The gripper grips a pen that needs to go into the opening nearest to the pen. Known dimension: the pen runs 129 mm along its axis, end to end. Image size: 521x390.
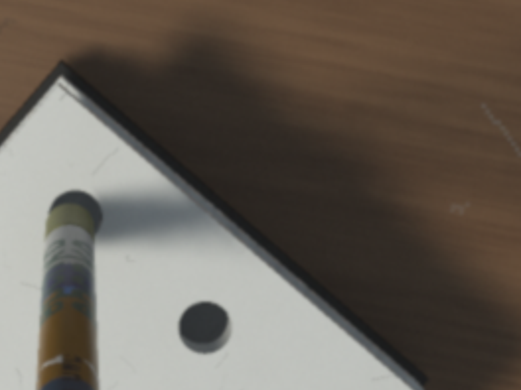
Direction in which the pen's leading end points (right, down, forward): [0.04, -0.29, 0.95]
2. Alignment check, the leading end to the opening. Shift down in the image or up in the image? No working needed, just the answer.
Up
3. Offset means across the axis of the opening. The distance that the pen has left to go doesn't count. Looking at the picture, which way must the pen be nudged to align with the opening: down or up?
Up
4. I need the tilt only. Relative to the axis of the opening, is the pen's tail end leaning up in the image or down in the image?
Down
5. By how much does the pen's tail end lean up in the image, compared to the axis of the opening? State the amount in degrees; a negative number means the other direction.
-8
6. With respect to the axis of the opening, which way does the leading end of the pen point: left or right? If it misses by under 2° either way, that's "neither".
neither
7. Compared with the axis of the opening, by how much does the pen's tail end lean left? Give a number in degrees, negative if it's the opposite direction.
-1
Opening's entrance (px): [75, 216]
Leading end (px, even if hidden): [69, 225]
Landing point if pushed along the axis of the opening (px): [69, 223]
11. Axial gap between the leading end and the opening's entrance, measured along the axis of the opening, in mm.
Hard to tell from nearly end-on: about 0 to 10 mm. A side view would settle it.
